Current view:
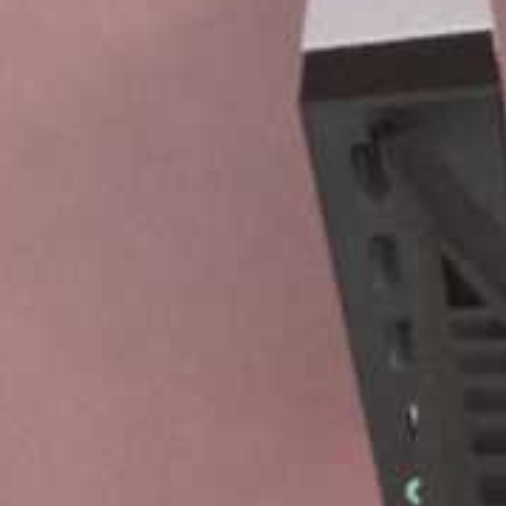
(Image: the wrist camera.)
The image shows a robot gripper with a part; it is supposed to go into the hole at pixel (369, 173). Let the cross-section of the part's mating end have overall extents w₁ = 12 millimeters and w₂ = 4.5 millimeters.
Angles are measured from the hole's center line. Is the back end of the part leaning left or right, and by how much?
Right, 16.5°
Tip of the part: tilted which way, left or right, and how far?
16.5° to the left
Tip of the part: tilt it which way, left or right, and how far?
16.5° to the right
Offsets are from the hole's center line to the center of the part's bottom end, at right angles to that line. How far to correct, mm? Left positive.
3 mm
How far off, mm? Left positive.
-3 mm
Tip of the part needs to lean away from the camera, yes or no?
No
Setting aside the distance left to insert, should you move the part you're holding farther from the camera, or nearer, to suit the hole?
Farther
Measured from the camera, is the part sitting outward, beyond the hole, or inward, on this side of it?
Inward
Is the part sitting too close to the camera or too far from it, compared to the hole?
Too close
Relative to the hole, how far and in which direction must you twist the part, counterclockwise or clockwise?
Twist it 4.7° clockwise.
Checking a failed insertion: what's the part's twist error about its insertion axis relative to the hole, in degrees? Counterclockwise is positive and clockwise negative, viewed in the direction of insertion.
4.7°
